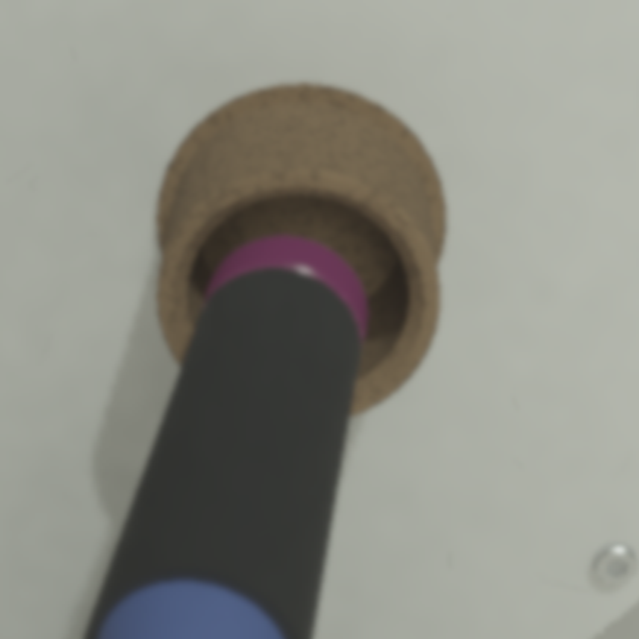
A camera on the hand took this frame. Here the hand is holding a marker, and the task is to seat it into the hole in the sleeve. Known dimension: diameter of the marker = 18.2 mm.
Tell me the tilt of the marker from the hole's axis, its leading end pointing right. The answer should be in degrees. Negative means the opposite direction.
5.2

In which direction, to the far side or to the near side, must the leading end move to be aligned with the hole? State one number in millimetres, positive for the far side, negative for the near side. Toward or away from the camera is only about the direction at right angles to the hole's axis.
0.5

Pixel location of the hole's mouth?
[297, 303]

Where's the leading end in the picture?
[287, 306]

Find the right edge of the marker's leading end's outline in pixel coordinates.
[358, 312]

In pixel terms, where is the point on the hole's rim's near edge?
[302, 199]

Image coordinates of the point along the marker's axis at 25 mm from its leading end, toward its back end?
[259, 411]

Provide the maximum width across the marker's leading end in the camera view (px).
143

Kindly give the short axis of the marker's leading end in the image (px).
127

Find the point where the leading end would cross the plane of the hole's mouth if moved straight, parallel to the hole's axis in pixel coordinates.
[287, 299]
